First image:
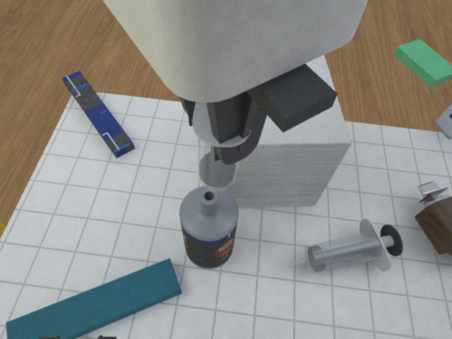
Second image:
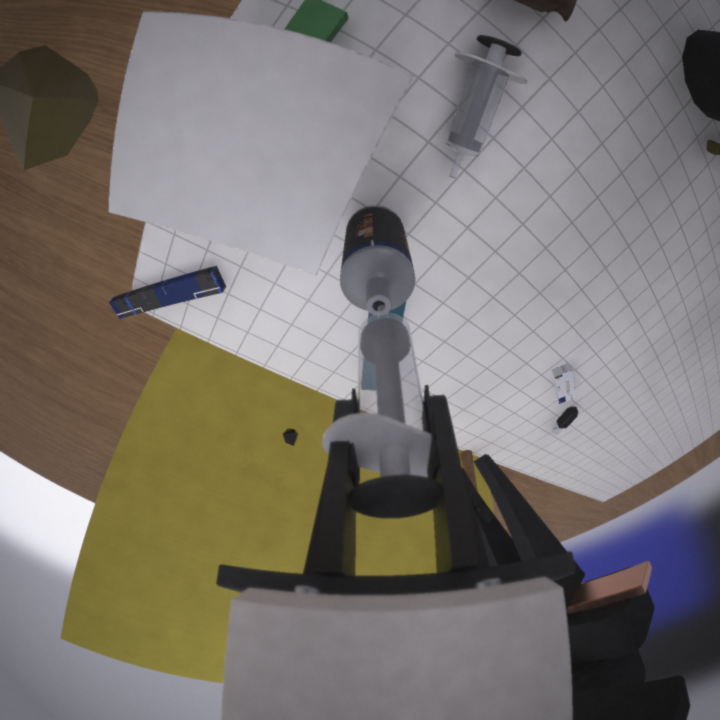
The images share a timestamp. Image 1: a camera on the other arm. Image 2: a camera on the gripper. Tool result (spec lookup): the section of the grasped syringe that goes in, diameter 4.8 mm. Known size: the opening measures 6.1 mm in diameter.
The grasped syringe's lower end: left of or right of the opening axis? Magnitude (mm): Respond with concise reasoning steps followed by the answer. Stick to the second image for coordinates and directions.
Tip at (382, 308), opening at (378, 306)
Gap along the axis ≈ 6.0 mm
Pushed straight in, it lands at (381, 300)
Its miss has a component of 3.2 px right
Scale that way ≈ 2.2 px/mm
Offset = 3.2 / 2.2 = 1.5 mm
Final answer: Right, 1.5 mm
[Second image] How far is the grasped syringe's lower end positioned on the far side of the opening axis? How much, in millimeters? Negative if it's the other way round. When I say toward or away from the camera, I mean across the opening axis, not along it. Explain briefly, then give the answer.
The second image: tip at (382, 308), opening at (378, 306)
The first image: tip at (214, 190), opening at (209, 196)
Let g be the gap along the axis, d the offset away from the second image's camera, and s the offset to the right in the second image
s ≈ 1.4 mm
In the second image it looks 1.2 mm out along the axis: 0.58 g + 0.81 d - 0.01 s = 1.2
In the first image it looks 3.0 mm out along the axis: 0.47 g - 0.44 d - 0.77 s = 3.0
Solving: g = 6.0 mm, d = -2.8 mm
Final answer: -2.8
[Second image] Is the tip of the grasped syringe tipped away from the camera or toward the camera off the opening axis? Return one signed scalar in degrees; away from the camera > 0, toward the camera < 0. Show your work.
If it were straight, the grasped syringe would be seen about 36° from end-on
It's seen about 34° from end-on
Its tail end leans 36 - 34 = 2° toward the camera, so its tip points away from the camera
Final answer: 2
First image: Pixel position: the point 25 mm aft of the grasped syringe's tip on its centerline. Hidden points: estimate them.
(217, 167)
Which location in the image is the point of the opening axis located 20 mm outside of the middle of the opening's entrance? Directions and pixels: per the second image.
(380, 334)
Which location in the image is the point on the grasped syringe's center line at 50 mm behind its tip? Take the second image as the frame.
(389, 394)
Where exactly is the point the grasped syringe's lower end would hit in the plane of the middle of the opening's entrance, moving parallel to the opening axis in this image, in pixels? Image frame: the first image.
(214, 195)
